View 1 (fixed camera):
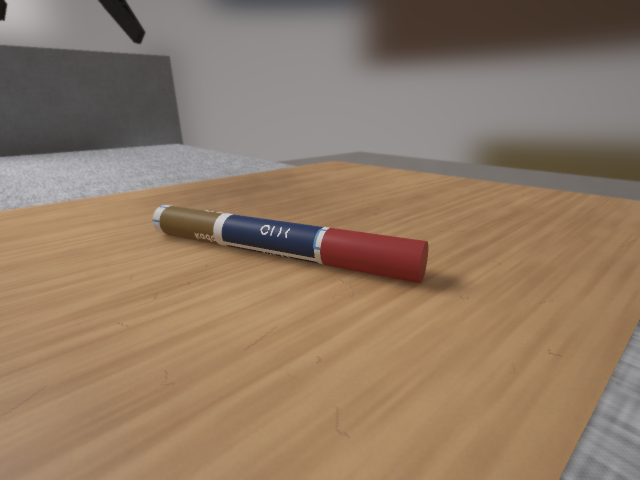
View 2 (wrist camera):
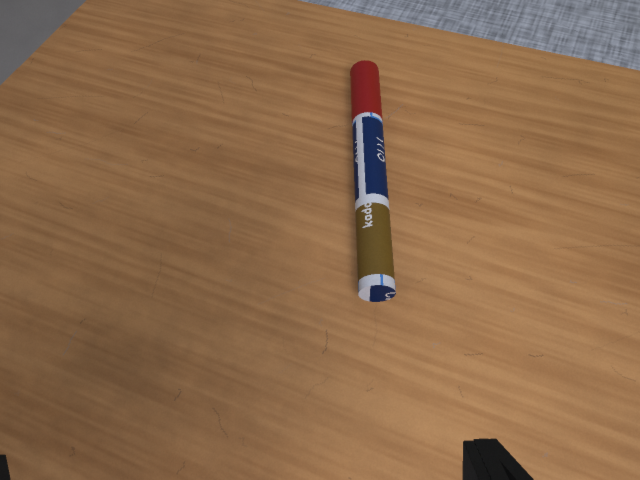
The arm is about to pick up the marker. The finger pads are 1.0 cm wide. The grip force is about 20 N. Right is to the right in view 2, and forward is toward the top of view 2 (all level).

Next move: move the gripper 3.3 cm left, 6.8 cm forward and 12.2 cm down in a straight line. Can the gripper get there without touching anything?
No.
